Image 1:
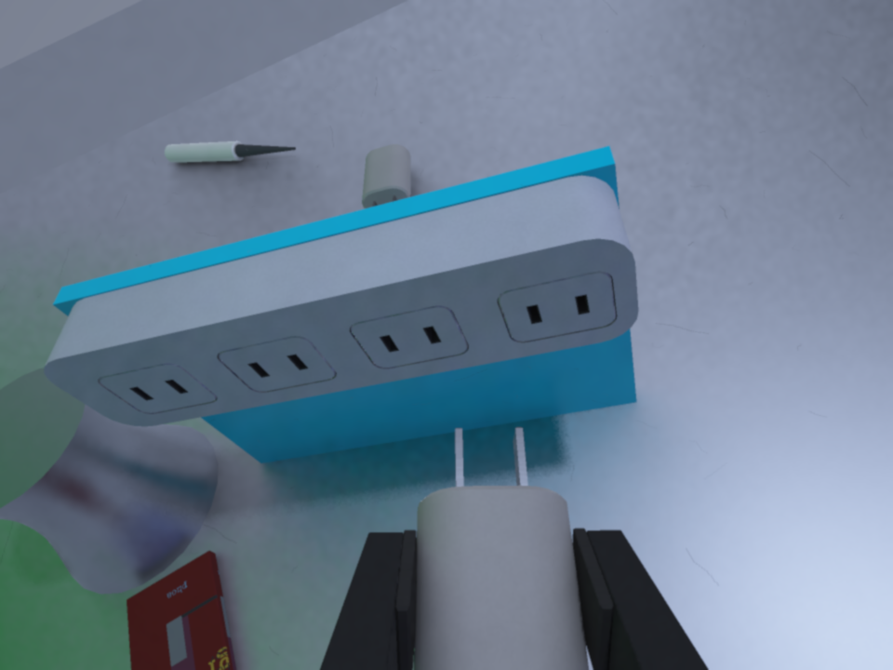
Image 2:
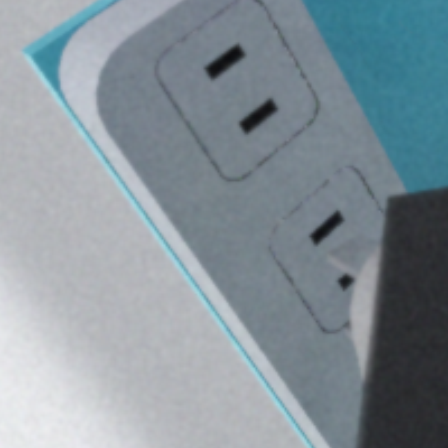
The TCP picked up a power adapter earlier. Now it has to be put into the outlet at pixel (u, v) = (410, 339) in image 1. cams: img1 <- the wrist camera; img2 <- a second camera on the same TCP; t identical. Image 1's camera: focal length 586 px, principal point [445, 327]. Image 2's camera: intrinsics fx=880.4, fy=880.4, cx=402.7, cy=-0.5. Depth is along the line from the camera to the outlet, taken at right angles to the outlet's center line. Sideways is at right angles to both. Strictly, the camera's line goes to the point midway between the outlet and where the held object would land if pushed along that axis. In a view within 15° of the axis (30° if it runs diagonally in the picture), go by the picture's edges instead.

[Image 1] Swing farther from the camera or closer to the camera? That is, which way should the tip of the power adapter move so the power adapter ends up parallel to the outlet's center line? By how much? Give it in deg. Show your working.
If it were straight, the power adapter would be seen about 63° from end-on
It's seen about 64° from end-on
Its back end leans 64 - 63 = 1° farther from the camera, so its tip points closer to the camera
Answer: 1° farther
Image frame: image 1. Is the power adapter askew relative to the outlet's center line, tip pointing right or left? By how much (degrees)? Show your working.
Tip at [488, 433]
30 mm back along its center line: [496, 581]
If it were straight, that would be at [498, 580]
The difference has a component of 2.6 px left
At about 5.43 px/mm, that's 2.6 / 5.43 = 0.5 mm
Its back end leans asin(0.5 / 30) = 1° that way, so its tip points right
Answer: 1° right
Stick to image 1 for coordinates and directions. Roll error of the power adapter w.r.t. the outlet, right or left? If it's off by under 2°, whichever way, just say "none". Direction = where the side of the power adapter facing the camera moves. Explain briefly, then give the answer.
Across its tip, its midline runs from [455, 433] to [521, 433]
Matched to the outlet, that would run from [456, 438] to [520, 428]
So it's rolled about 16° right
Answer: Right
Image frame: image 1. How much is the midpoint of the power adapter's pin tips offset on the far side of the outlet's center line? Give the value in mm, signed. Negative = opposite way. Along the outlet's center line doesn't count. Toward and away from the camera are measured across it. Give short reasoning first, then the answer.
Image 1: tip at [488, 433], outlet at [410, 339]
Image 2: tip at [352, 283], outlet at [341, 250]
Let g be the gap along the axis, d the offset away from image 1's camera, and s the offset to the right in image 1
s ≈ 18.3 mm
In image 1 it looks 19.9 mm out along the axis: 0.8 g + 0.59 d - 0.04 s = 19.9
In image 2 it looks 3.1 mm across the axis (down is positive): -0.8 d - 0.61 s = 3.1
Solving: g = 38.9 mm, d = -17.8 mm
Answer: -17.8
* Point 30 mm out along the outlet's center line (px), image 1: [408, 436]
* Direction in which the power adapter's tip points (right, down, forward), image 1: [-0.01, -0.80, 0.60]
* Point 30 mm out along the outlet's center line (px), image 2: [431, 307]
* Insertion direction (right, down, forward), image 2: [-0.58, -0.10, 0.81]
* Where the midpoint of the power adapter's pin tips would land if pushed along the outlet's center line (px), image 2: [240, 208]
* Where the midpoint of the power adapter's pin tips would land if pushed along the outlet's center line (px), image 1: [478, 296]
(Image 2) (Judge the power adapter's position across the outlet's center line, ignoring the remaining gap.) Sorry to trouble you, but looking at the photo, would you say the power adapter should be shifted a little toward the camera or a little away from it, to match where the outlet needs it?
away
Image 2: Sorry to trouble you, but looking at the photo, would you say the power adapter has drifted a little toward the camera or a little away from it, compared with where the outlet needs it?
toward
